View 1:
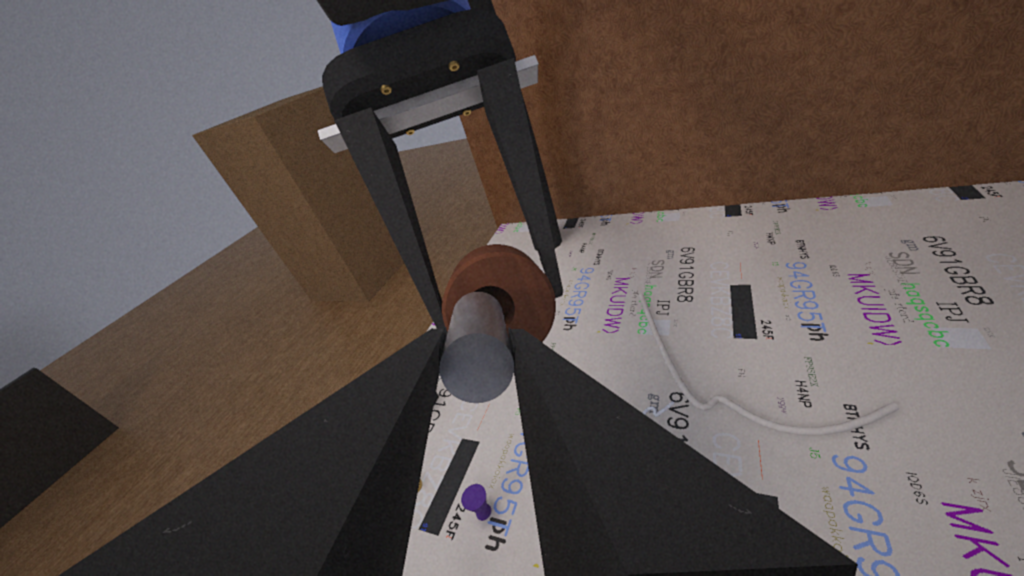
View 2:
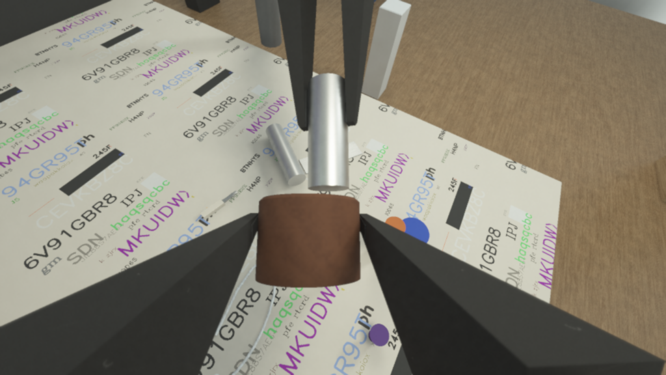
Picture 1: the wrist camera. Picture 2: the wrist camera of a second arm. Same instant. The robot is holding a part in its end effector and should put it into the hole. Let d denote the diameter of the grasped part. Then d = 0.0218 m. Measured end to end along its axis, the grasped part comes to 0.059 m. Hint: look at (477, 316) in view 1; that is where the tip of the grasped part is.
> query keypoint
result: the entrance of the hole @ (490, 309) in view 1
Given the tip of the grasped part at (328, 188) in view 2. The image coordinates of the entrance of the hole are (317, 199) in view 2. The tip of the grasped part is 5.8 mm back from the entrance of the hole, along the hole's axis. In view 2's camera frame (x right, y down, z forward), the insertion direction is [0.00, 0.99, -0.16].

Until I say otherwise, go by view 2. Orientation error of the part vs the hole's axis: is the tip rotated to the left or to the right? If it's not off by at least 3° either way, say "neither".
neither

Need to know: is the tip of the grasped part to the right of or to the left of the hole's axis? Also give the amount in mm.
right, 5.6 mm

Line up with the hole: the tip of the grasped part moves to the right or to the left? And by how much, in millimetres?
left, 5.6 mm

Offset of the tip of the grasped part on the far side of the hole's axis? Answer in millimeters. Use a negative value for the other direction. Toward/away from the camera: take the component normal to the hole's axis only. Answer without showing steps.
-0.4

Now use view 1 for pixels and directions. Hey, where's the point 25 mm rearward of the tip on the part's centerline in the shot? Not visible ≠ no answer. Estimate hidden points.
(477, 333)

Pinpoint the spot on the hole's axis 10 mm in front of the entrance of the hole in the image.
(490, 315)

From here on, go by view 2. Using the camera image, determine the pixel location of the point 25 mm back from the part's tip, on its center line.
(328, 142)

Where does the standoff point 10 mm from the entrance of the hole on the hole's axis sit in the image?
(318, 180)

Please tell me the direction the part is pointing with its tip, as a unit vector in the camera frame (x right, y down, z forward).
[0.01, 0.99, -0.16]

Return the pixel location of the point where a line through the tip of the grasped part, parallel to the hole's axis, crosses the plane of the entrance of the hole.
(328, 199)

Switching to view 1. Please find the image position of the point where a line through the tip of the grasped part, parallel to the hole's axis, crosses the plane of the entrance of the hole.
(478, 312)

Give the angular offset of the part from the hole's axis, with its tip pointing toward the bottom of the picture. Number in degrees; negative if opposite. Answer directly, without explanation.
0
